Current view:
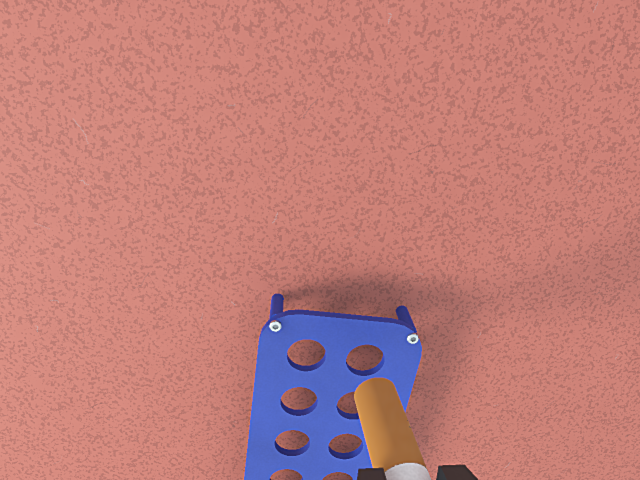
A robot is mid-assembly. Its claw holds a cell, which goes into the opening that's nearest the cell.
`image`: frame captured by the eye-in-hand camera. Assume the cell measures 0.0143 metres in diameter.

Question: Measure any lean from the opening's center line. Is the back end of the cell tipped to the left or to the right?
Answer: right
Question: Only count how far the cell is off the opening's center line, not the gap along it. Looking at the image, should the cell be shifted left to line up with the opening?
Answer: Yes
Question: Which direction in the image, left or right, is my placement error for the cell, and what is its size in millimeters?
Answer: Right, 1 mm
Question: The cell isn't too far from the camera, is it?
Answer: No, it isn't.
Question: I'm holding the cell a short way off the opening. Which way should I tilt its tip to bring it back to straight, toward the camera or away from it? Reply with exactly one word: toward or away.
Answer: away
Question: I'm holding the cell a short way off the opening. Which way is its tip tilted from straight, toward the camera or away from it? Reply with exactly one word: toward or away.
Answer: toward
